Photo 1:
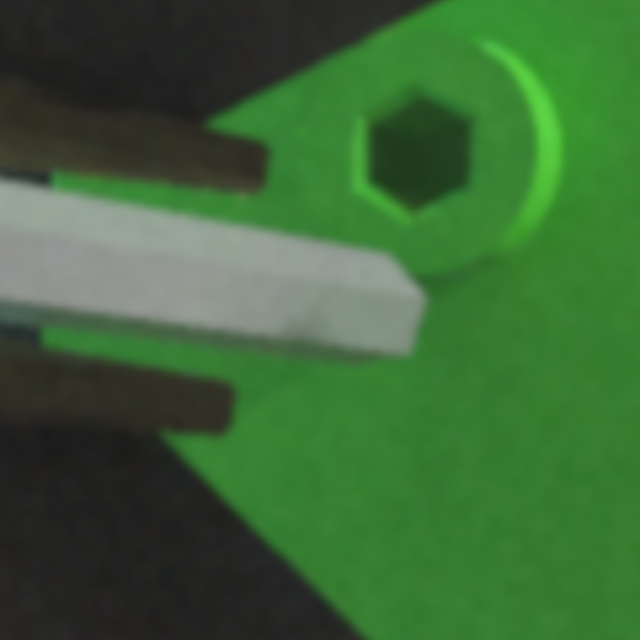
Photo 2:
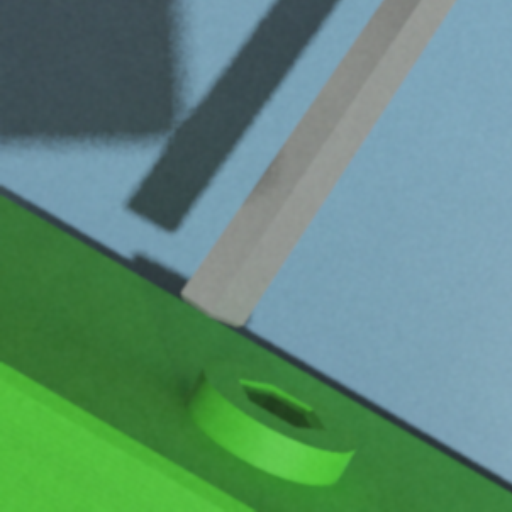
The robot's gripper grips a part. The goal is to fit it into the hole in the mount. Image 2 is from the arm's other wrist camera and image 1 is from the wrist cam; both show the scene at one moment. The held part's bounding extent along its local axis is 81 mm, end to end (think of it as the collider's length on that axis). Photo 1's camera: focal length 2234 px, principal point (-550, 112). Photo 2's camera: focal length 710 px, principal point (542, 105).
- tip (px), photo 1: (374, 311)
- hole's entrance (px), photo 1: (414, 152)
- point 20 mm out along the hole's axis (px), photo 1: (229, 106)
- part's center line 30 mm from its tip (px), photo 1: (60, 261)
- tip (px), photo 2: (211, 309)
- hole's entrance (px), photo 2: (282, 405)
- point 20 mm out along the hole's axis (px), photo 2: (411, 196)
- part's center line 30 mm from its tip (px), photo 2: (403, 24)
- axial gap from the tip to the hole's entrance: 4 mm
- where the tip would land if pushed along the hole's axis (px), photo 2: (185, 347)
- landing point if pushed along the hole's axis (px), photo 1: (405, 315)
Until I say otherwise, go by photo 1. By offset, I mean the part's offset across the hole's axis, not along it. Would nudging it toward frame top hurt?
No
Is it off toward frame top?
No
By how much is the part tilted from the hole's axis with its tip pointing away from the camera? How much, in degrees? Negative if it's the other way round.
-1
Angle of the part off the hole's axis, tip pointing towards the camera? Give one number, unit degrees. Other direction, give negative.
+1
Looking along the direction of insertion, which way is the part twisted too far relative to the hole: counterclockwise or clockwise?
clockwise
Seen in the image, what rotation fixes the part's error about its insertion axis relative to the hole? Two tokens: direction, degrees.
anticlockwise 15
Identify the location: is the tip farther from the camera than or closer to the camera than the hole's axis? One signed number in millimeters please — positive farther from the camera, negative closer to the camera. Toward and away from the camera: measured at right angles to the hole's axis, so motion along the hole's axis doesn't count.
-1
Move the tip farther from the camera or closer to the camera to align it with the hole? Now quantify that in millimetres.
farther, 1 mm
